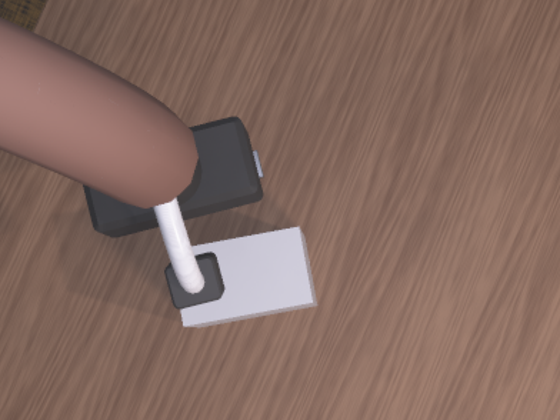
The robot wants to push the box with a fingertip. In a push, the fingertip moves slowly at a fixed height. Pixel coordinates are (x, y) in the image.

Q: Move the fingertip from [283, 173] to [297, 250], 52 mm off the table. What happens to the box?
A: It slides, and turns clockwise by about 15° (seen from above).
